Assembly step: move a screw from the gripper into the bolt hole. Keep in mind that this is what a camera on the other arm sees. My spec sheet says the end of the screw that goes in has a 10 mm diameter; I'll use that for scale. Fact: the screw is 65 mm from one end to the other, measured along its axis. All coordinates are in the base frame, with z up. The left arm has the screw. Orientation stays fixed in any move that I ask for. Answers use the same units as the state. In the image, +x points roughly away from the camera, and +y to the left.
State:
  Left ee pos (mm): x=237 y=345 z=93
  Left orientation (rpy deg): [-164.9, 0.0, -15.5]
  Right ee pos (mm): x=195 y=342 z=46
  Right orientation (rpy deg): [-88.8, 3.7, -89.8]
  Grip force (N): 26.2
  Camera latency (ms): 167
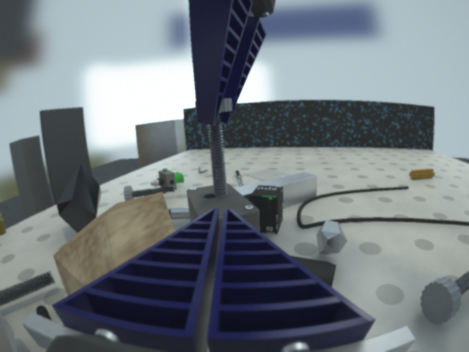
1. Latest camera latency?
167 ms
